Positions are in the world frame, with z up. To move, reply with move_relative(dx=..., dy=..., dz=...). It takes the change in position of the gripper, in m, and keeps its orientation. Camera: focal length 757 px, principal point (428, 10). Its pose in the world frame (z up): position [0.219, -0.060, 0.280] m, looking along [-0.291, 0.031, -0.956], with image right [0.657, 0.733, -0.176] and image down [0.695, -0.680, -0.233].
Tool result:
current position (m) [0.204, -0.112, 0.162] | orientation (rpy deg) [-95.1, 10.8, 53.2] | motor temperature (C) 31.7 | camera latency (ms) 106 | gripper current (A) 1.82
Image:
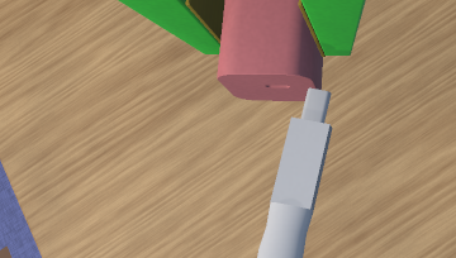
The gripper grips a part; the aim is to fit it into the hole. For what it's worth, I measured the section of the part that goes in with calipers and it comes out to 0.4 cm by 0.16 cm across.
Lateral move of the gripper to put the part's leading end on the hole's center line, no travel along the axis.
move_relative(dx=-0.005, dy=-0.006, dz=-0.001)
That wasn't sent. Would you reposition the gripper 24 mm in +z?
move_relative(dx=0.000, dy=0.000, dz=0.024)
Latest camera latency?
106 ms
